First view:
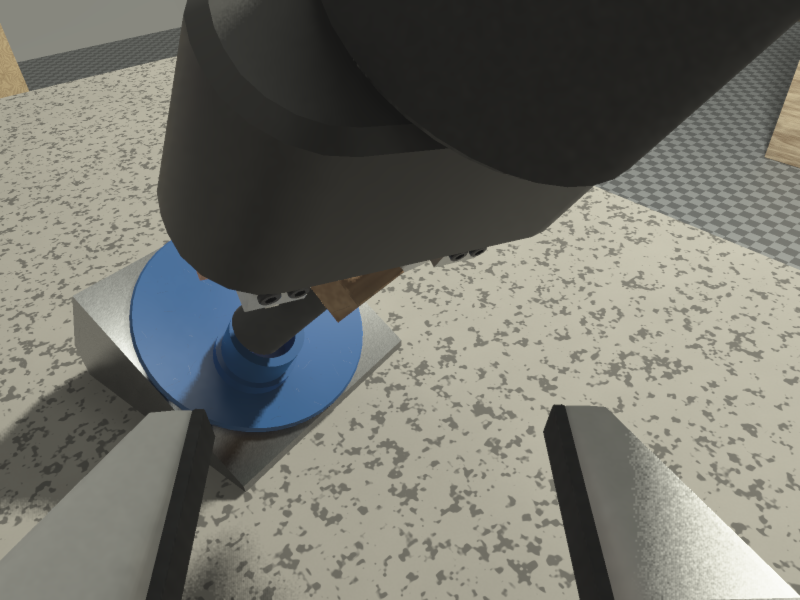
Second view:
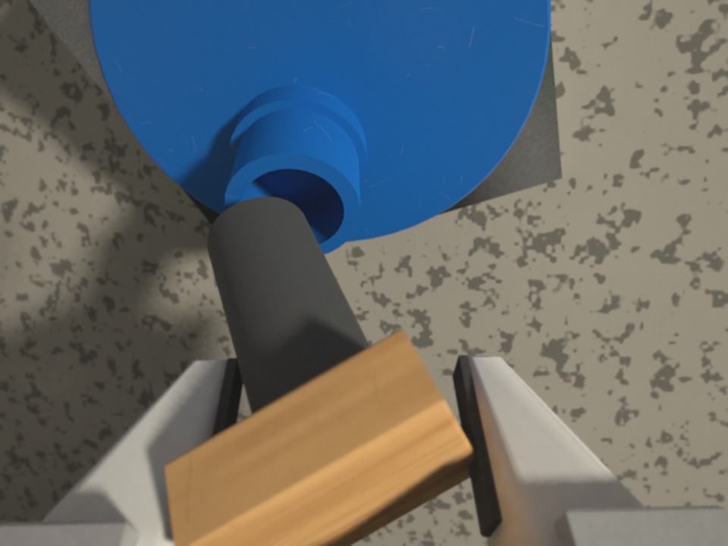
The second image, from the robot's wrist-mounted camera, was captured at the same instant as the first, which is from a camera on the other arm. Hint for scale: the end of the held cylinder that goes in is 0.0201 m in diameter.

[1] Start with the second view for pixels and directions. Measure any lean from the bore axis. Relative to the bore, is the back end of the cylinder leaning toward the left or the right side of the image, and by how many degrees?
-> Toward the right side, 20 degrees

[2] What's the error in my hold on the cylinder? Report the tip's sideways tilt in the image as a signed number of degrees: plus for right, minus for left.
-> -20°

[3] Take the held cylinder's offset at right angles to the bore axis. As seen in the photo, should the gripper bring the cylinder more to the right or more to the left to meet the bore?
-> It should bring it more to the right.

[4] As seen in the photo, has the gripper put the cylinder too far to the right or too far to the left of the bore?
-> It has put it too far to the left.

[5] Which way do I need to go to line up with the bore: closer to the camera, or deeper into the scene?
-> Closer to the camera.

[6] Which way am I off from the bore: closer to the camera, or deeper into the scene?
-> Deeper into the scene.

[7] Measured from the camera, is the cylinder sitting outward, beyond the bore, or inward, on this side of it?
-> Outward
